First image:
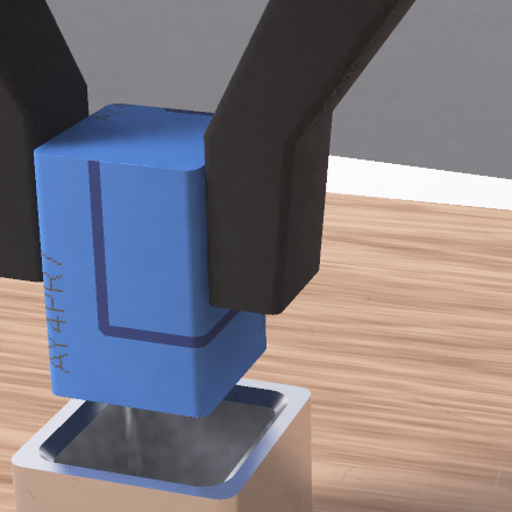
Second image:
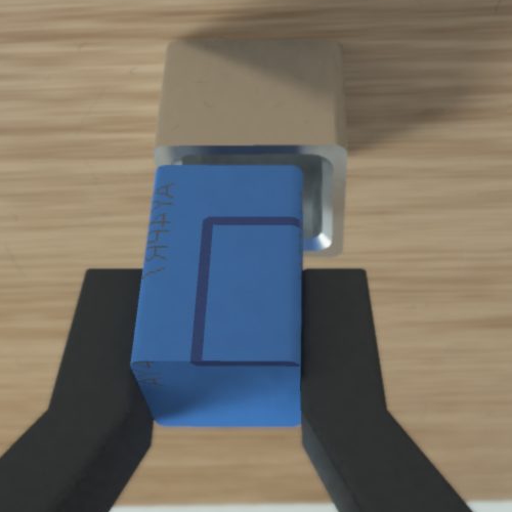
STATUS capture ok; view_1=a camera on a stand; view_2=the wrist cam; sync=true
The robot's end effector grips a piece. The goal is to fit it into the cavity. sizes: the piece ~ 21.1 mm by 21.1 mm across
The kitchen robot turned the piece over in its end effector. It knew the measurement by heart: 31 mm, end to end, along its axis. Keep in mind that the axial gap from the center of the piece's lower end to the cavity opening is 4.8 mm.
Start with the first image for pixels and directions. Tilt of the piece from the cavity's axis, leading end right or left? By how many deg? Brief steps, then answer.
Leading end at (162, 369)
30 mm back along its center line: (151, 146)
If it were straight, that would be at (151, 146)
The difference has a component of 0.6 px left
At about 8.37 px/mm, that's 0.6 / 8.37 = 0.1 mm
Its back end leans asin(0.1 / 30) = 0° that way
Answer: 0 degrees
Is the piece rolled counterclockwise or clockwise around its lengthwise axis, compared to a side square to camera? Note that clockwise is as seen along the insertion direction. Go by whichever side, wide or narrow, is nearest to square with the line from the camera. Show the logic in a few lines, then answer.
Across its leading end, its midline runs from (87, 358) to (239, 380)
Square to the camera, that would run from (77, 374) to (245, 363)
So it's rolled about 26° clockwise
Answer: clockwise
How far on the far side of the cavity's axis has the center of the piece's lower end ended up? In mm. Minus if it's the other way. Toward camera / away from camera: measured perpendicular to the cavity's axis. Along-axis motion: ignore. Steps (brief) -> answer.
The first image: leading end at (162, 369), cavity at (167, 424)
The second image: leading end at (234, 211), cavity at (255, 207)
Let g be the gap along the axis, d the offset away from the first image's camera, and s the offset to the right in the first image
s ≈ -0.3 mm
In the first image it looks 7.0 mm out along the axis: 0.88 g + 0.48 d = 7.0
In the second image it looks 0.8 mm out along the axis: 0.79 g - 0.53 d - 0.32 s = 0.8
Solving: g = 4.8 mm, d = 5.8 mm
Answer: 5.8
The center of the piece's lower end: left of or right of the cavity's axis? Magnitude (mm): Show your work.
Leading end at (162, 369), cavity at (167, 424)
Gap along the axis ≈ 4.8 mm
Pushed straight in, it lands at (163, 402)
Its miss has a component of 2.5 px left
Scale that way ≈ 7.99 px/mm
Offset = 2.5 / 7.99 = 0.3 mm
Answer: left, 0.3 mm
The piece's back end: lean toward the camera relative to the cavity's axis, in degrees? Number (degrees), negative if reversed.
0
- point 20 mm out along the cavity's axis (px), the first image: (160, 277)
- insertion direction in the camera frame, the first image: [-0.01, 0.94, 0.34]
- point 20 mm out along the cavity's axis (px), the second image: (251, 312)
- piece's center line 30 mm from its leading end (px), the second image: (222, 387)
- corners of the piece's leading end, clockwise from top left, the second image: (154, 164), (302, 165), (303, 250), (176, 250)
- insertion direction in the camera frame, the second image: [0.00, -0.87, 0.49]
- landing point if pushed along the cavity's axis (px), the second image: (235, 186)
